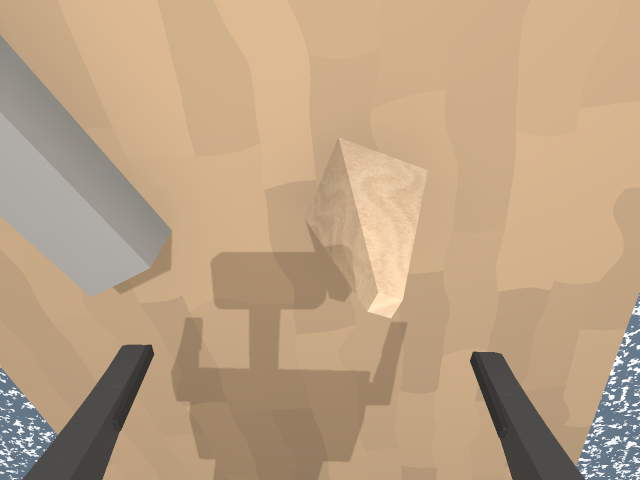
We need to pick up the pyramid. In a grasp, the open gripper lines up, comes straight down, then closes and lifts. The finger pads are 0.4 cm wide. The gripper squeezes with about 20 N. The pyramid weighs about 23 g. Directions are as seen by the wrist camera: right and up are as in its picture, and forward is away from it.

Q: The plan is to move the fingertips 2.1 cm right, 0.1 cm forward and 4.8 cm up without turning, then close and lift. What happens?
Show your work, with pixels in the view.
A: Open fingertips: (228, 181) and (542, 189)
Their height above the table: 4.2 cm
Way in: clear.
Between the pads: nothing. They close 1.2 cm to the side of it.
Answer: The fingers miss it, and close on air.
